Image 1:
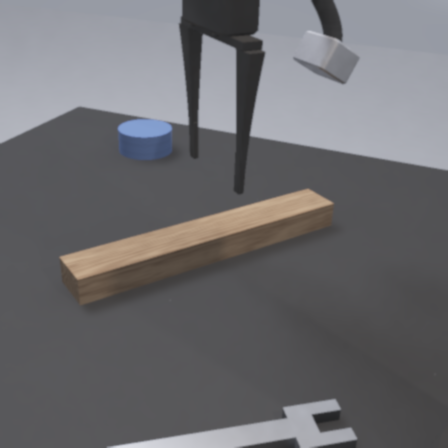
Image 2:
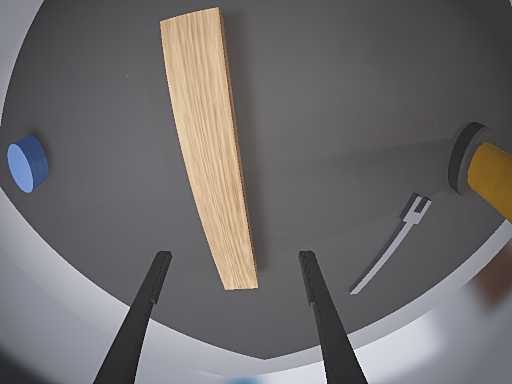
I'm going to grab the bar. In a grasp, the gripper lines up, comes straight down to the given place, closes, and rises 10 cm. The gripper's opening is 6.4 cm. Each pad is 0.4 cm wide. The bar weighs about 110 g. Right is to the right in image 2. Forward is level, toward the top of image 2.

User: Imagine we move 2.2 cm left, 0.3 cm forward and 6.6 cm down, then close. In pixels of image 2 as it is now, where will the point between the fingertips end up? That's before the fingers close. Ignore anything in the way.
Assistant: (209, 185)

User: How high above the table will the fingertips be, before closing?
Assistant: 0.9 cm

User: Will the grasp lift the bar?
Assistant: Yes

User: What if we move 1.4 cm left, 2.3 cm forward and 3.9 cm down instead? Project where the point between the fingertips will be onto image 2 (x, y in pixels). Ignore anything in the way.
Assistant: (212, 176)

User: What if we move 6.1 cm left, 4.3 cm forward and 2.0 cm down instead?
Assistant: (117, 162)
